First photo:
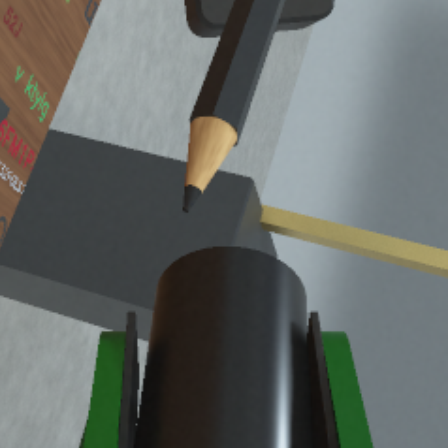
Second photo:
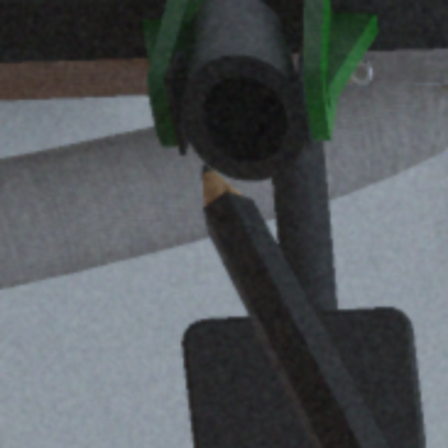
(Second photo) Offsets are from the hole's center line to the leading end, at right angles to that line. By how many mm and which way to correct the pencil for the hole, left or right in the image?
5.9 mm right

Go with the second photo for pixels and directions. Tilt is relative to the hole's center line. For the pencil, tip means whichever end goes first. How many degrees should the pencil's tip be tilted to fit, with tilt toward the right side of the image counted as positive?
12°

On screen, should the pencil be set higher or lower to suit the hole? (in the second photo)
higher

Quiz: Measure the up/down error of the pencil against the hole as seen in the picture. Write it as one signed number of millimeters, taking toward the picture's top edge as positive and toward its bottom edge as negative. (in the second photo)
-2.7 mm

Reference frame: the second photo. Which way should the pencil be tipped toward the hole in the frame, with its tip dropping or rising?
dropping

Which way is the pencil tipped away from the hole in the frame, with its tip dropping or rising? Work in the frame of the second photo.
rising
